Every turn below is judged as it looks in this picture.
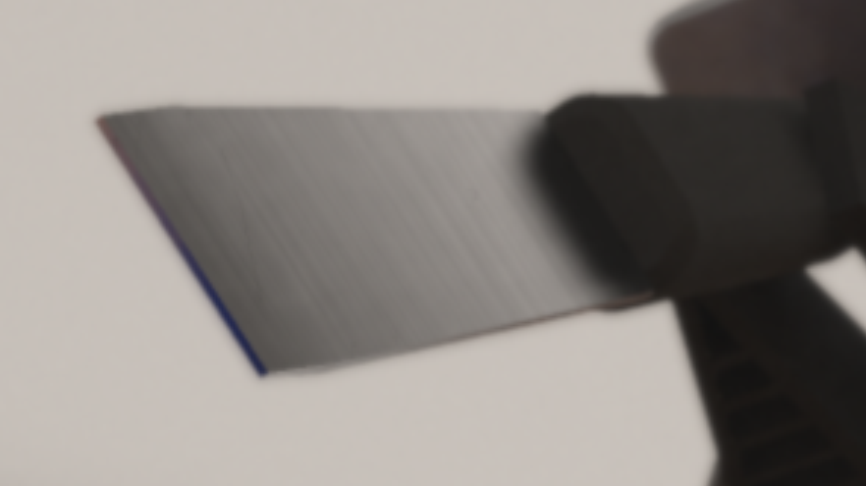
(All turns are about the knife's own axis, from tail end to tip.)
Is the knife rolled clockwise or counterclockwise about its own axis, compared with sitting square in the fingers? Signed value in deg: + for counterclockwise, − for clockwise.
13

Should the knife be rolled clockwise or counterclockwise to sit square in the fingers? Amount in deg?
clockwise, 13°
